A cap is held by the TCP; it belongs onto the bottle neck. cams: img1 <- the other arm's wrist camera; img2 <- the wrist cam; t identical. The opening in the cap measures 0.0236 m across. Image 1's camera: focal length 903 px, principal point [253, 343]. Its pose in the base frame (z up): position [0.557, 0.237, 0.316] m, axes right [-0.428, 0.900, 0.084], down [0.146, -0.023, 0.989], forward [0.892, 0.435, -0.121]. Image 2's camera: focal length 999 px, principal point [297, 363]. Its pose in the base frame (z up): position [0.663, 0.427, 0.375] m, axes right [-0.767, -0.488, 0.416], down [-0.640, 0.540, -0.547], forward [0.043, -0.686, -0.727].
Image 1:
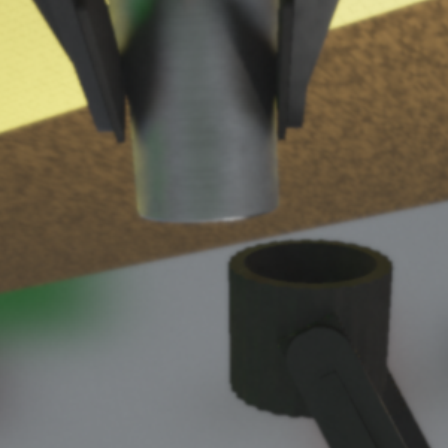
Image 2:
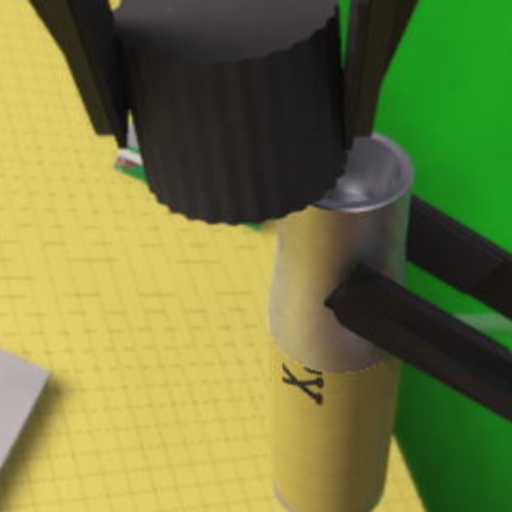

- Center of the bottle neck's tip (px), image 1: [208, 210]
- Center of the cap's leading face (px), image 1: [310, 261]
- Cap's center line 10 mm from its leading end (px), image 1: [309, 314]
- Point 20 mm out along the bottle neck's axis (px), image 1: [216, 331]
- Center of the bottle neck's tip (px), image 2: [345, 166]
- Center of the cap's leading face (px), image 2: [246, 163]
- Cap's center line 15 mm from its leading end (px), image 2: [233, 68]
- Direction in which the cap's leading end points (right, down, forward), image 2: [0.08, 0.70, 0.71]
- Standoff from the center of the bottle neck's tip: 0.0121 m
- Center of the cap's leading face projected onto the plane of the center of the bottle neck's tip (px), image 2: [248, 227]
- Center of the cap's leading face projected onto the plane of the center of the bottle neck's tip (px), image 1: [308, 193]
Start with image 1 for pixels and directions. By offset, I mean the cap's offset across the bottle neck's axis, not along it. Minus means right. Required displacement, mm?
16.6 mm
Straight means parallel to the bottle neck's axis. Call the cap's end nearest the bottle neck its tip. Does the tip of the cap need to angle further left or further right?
Further left
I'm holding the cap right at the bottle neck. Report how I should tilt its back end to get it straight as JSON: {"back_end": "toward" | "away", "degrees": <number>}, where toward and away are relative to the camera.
{"back_end": "toward", "degrees": 5.3}
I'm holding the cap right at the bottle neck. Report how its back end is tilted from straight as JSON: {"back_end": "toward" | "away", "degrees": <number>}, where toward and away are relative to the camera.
{"back_end": "away", "degrees": 5.3}
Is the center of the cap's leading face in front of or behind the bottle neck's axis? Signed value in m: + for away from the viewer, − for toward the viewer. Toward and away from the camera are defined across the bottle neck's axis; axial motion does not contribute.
0.0140
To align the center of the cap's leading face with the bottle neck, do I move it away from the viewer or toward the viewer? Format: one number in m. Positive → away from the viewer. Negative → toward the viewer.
-0.0140
